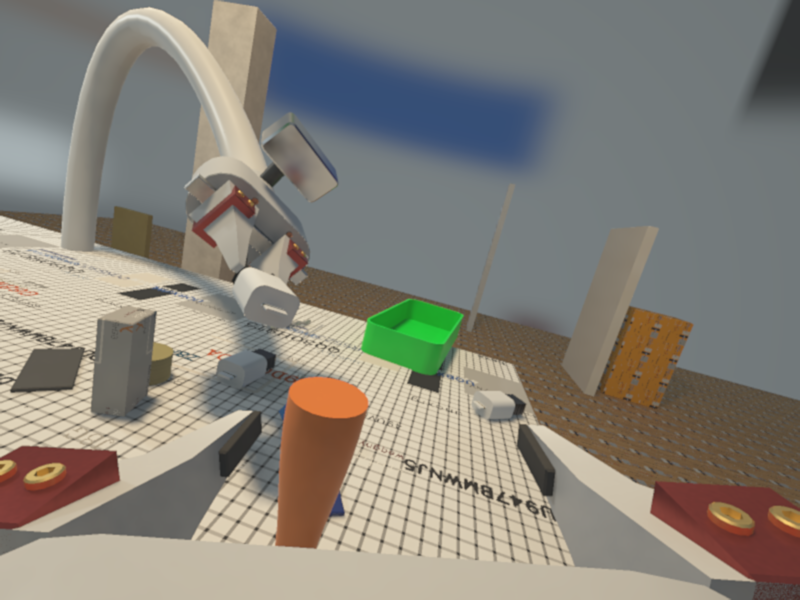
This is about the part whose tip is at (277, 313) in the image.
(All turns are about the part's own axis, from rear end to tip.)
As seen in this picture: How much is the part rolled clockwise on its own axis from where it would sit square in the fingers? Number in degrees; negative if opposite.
-18
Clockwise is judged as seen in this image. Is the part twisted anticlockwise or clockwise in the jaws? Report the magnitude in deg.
anticlockwise, 18°
